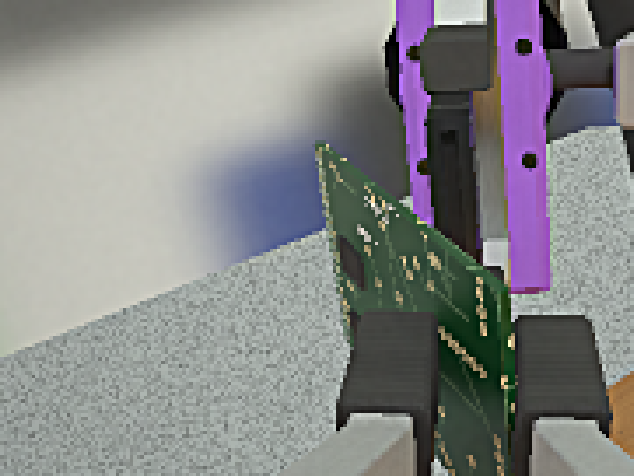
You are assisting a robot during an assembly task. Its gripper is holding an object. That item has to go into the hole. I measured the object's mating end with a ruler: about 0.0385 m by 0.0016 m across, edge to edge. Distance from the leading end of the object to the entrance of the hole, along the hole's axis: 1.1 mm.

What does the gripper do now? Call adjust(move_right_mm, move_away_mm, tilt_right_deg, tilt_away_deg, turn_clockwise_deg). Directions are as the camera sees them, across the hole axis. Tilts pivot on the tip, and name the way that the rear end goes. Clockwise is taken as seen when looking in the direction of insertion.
adjust(21.0, -6.5, -26, 9, 1)

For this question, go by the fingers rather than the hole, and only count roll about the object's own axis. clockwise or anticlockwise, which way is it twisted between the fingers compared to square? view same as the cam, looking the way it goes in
anticlockwise

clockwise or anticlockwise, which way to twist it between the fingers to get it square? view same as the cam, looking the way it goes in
clockwise
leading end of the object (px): (333, 244)
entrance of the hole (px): (456, 239)
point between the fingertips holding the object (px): (475, 356)
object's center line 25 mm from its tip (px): (383, 299)
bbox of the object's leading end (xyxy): [313, 140, 352, 338]
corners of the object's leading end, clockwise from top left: (313, 142), (322, 140), (352, 335), (344, 338)
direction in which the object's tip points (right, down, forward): [-0.46, -0.30, 0.84]
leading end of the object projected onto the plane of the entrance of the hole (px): (334, 241)
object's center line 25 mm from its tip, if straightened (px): (306, 309)
